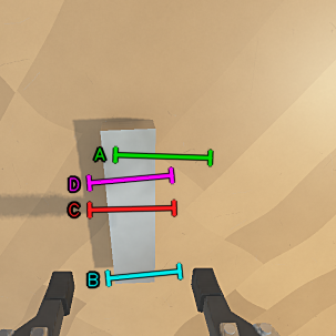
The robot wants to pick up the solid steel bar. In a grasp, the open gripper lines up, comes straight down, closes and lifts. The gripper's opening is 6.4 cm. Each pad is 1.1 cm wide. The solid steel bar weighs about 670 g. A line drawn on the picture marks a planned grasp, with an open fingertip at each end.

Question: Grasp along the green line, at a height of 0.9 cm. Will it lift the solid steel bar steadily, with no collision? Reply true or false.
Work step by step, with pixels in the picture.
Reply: Open fingertips: (115, 154) and (210, 157)
Way in: a finger hits the solid steel bar at (114, 168).
Answer: false
